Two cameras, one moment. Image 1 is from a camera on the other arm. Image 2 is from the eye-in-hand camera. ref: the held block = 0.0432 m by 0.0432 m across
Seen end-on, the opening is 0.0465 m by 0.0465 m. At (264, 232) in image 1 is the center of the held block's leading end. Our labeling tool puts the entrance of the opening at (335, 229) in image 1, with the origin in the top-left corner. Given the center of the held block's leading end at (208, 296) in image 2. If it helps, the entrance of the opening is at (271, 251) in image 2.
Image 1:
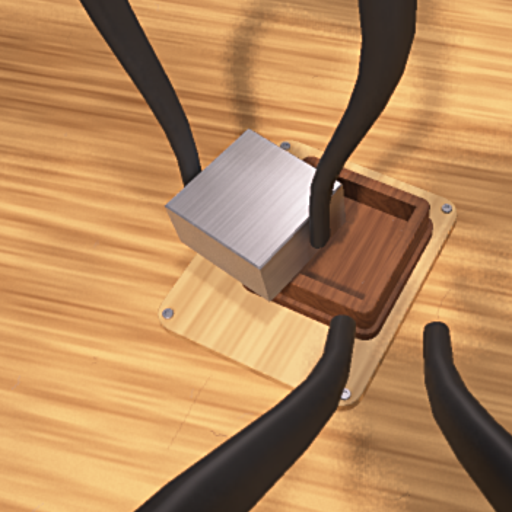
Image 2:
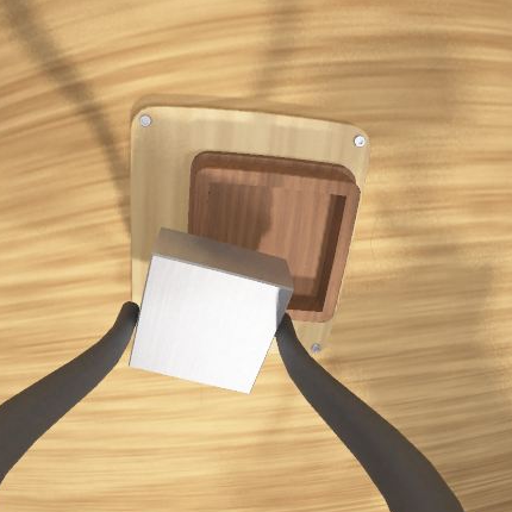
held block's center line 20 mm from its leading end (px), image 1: (254, 197)
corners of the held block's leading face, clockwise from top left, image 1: (183, 242), (258, 170), (343, 222), (269, 301)
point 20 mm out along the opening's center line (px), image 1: (332, 196)
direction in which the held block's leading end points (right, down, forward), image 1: [0.01, 0.43, 0.90]
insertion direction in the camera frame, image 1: [0.01, 0.42, 0.91]
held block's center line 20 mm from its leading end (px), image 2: (205, 327)
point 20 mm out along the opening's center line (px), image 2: (277, 277)
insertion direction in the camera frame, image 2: [0.04, -0.57, 0.82]
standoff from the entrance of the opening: 6 mm
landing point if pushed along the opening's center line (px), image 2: (208, 287)
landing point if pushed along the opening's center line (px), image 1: (266, 242)

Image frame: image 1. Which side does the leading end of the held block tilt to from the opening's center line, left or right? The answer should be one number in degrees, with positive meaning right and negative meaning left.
0

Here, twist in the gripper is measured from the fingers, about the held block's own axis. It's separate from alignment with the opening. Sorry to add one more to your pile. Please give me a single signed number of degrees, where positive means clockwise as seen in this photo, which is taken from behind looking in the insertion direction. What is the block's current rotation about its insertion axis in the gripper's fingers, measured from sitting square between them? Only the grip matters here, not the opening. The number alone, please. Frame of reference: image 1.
11

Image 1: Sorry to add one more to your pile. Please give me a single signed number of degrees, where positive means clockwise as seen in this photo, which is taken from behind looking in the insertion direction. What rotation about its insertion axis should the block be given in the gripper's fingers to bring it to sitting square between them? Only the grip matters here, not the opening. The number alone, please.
-11

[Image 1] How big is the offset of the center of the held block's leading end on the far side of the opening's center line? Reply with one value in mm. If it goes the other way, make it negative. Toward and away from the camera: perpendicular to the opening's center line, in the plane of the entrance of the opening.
-1

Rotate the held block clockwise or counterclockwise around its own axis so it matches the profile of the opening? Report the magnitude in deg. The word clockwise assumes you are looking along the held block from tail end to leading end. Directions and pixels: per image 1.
counterclockwise, 11°

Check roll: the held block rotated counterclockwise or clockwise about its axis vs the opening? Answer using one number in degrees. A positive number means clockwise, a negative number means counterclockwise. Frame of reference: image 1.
11
